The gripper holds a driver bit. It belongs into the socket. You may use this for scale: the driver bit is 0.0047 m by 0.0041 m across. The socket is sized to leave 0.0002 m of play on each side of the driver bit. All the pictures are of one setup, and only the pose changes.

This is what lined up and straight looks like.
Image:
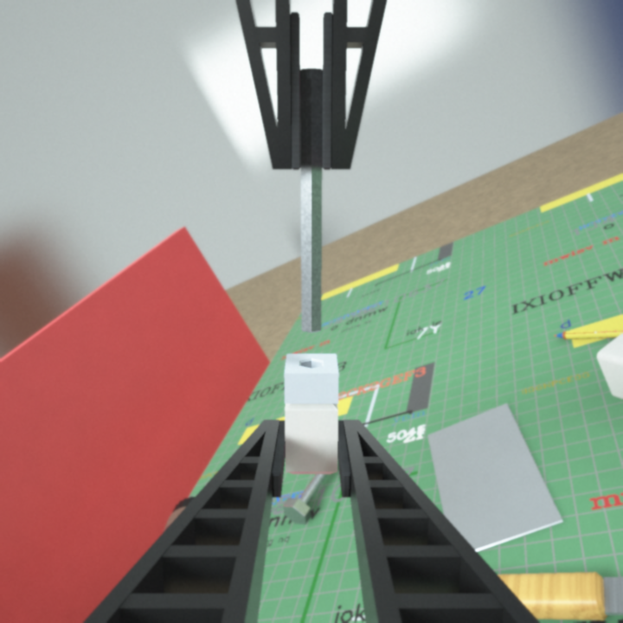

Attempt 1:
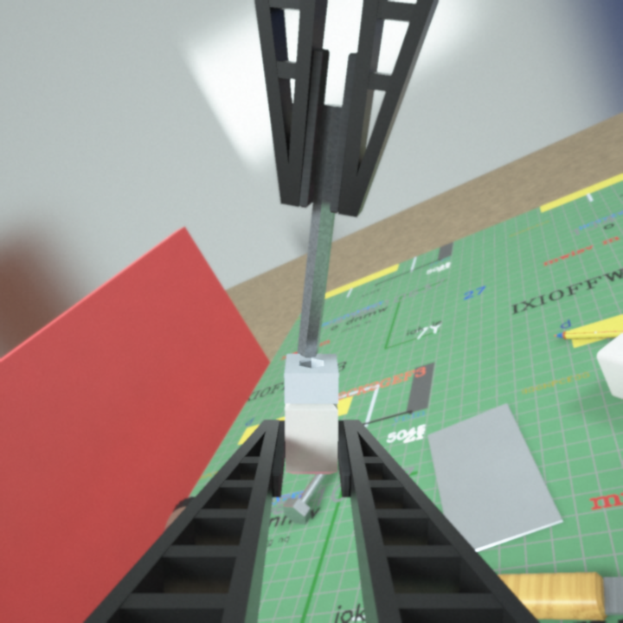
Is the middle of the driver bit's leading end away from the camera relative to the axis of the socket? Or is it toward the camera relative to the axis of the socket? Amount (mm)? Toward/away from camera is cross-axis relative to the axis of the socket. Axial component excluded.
1 mm away
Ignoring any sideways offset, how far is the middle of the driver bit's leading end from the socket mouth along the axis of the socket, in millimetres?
2 mm
